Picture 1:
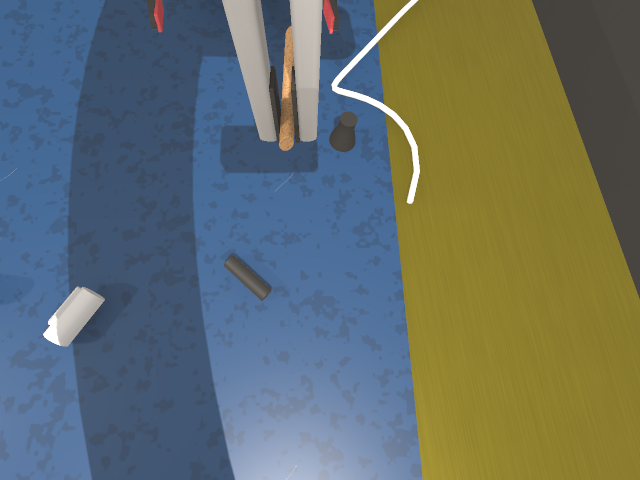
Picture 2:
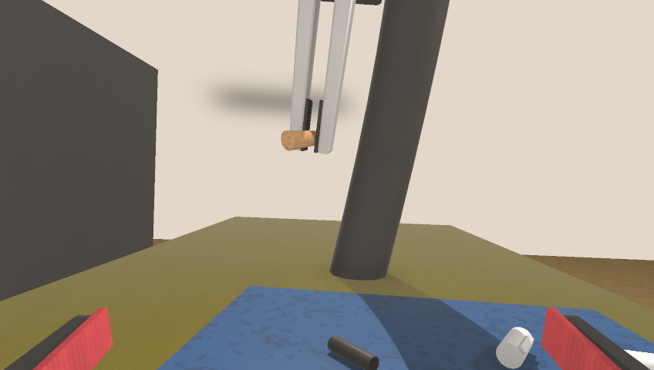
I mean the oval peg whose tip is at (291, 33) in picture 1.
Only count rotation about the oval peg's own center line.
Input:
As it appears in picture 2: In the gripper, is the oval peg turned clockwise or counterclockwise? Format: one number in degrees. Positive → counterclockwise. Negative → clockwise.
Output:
20.0
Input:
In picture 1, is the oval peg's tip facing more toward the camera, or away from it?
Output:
away
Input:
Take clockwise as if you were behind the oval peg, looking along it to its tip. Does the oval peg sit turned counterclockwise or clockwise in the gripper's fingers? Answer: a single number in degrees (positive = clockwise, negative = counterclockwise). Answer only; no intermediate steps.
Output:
20.0
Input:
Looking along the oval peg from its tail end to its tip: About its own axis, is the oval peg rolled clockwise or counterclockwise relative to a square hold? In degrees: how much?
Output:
clockwise, 20.0°
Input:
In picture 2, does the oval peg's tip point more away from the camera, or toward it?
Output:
toward
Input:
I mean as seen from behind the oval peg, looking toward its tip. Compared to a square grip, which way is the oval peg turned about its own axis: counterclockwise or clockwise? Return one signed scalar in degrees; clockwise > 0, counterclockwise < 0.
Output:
20.0
